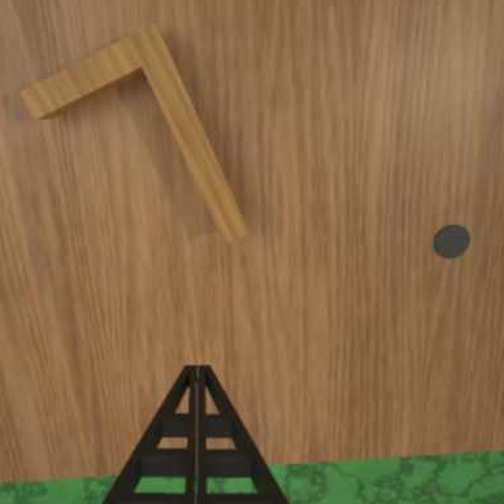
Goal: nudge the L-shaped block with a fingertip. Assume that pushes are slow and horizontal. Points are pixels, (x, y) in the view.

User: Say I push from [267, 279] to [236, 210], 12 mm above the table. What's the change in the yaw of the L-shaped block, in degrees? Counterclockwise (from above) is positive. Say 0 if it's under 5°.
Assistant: 0
